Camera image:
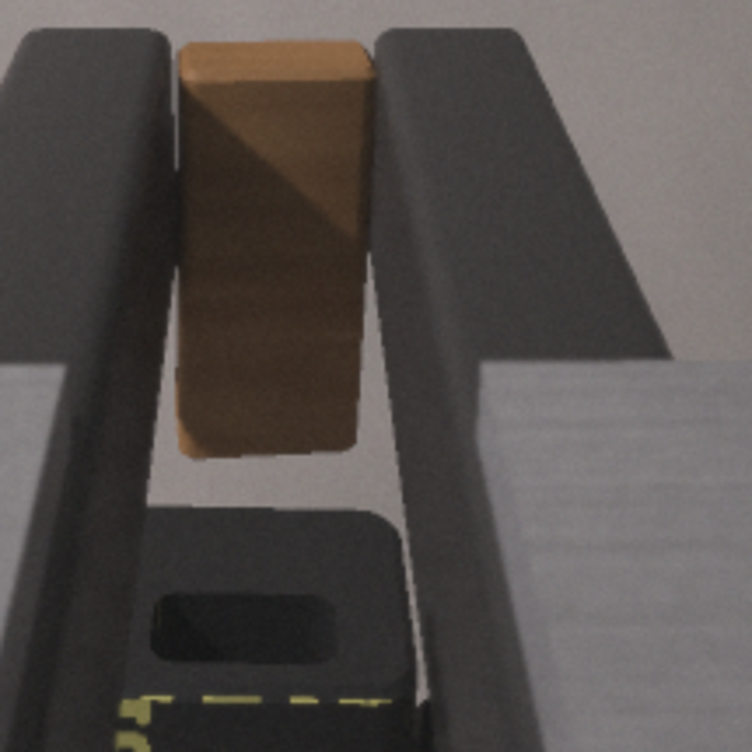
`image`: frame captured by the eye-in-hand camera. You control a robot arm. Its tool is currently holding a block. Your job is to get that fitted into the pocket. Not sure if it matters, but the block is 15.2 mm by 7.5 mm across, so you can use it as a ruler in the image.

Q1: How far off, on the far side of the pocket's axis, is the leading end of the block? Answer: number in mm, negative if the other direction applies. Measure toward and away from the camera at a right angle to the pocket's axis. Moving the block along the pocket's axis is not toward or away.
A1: -2.4
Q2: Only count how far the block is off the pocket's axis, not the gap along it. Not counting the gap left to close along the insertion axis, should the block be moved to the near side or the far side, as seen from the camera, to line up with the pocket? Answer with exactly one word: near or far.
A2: far
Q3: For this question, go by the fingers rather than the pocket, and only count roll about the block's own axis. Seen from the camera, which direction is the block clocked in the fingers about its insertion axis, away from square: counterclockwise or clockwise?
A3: counterclockwise
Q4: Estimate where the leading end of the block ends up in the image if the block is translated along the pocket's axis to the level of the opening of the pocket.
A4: [257, 645]
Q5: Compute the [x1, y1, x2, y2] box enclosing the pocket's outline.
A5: [147, 591, 339, 665]
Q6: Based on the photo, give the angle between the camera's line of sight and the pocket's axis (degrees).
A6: 50
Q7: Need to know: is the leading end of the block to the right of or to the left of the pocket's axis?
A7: right
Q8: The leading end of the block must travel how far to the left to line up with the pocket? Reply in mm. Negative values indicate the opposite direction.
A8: +1.3
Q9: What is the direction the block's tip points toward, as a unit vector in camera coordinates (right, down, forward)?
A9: [-0.03, 0.92, 0.40]
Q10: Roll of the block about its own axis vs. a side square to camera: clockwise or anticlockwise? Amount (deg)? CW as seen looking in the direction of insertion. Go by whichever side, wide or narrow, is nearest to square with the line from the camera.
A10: 7° anticlockwise
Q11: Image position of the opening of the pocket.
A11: [244, 627]
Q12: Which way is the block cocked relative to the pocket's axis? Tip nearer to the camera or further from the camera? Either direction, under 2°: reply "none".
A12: none
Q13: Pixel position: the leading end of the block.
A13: [265, 434]
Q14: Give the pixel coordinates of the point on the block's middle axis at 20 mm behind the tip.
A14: [271, 228]
